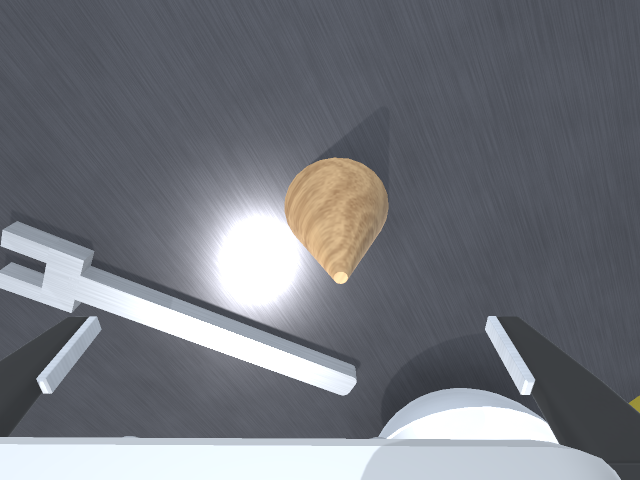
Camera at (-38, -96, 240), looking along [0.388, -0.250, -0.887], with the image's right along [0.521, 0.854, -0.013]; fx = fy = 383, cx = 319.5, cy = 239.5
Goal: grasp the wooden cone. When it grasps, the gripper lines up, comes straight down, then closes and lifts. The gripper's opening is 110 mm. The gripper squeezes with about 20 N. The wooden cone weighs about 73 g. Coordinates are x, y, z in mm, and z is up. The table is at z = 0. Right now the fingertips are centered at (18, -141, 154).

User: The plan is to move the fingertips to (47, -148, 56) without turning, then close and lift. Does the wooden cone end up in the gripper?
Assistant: Yes

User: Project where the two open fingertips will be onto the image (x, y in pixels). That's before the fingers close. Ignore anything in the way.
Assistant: (223, 246) and (425, 245)

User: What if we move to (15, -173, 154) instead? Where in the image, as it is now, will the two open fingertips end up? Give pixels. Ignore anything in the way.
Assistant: (18, 358) and (379, 359)

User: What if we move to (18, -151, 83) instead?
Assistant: (166, 229) and (406, 228)
